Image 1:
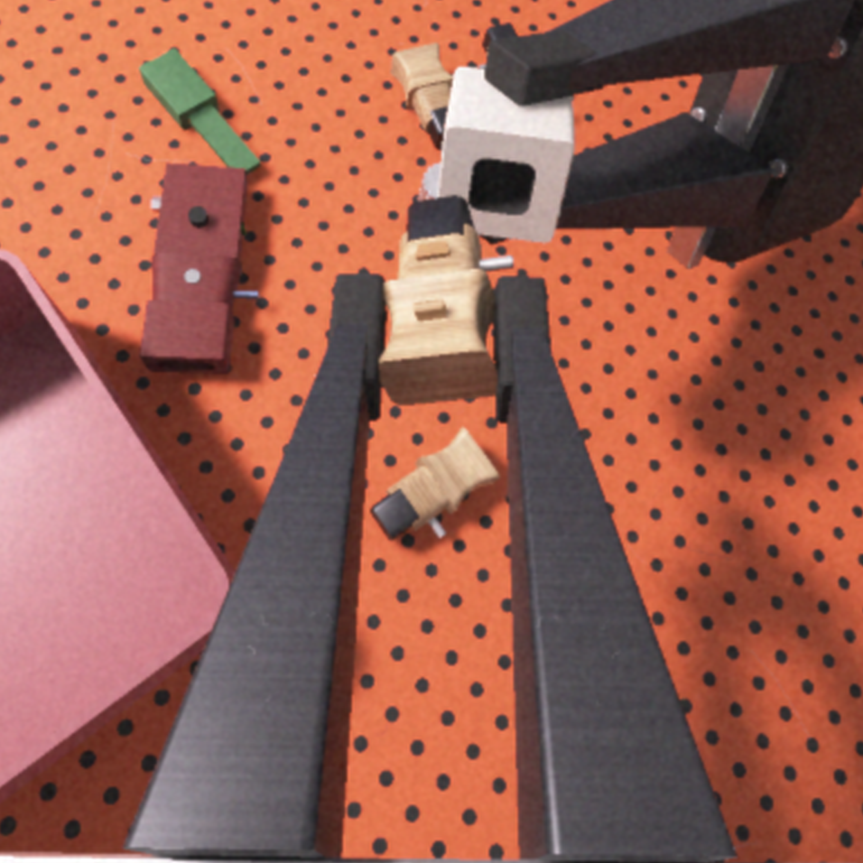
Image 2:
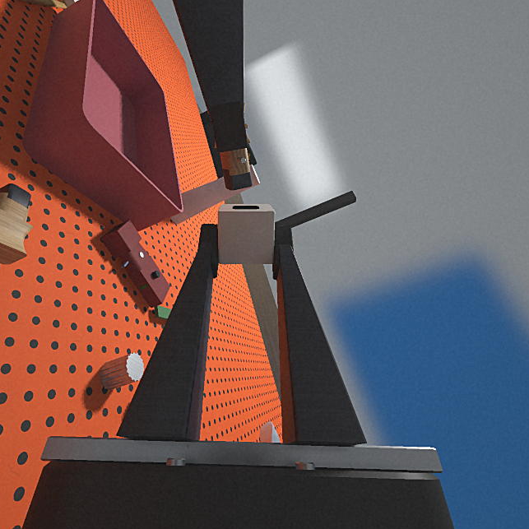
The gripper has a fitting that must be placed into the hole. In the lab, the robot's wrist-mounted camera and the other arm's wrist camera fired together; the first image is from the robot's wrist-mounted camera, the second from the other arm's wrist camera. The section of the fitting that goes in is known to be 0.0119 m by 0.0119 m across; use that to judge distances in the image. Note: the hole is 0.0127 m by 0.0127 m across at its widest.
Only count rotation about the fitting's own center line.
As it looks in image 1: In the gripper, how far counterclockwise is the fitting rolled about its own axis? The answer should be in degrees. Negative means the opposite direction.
+13
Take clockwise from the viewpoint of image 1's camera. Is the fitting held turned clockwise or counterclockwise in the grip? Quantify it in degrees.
Counterclockwise, 13 deg
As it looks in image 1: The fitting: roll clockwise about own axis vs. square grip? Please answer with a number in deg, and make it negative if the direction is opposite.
-13
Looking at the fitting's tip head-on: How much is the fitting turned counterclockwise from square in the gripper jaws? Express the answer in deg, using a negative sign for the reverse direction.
-13
